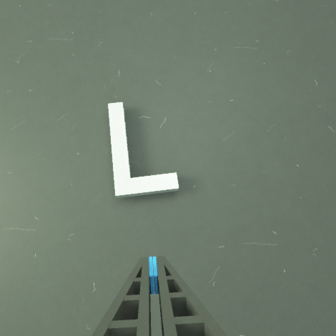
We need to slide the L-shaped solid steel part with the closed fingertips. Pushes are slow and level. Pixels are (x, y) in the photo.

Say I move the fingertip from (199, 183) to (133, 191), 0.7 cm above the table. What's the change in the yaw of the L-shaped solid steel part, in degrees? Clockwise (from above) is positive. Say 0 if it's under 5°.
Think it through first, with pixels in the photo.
In the photo, it goes mostly left.
The center of mass is at (130, 159).
The push's line passes below the center of mass.
Pushing left, below the center of mass, turns it clockwise.
Answer: 28
